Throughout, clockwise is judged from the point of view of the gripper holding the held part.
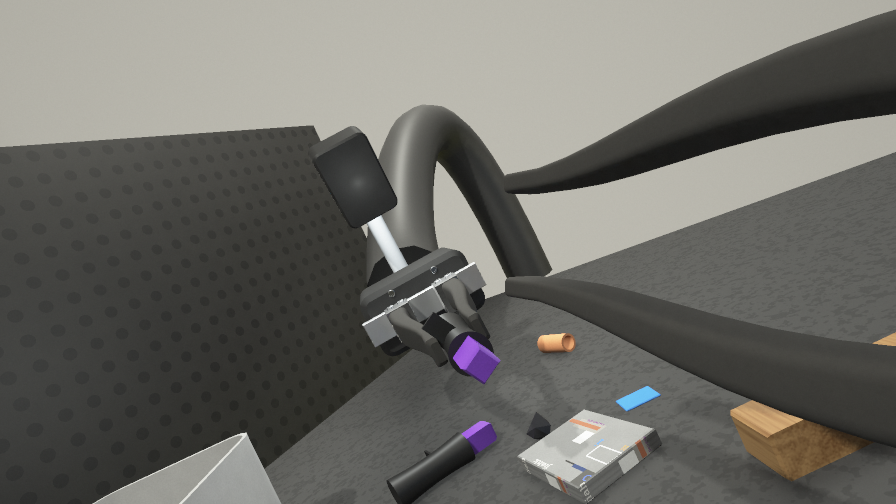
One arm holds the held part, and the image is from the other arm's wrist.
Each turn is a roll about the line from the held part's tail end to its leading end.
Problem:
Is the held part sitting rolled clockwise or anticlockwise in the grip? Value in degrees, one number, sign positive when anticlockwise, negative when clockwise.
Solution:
-26
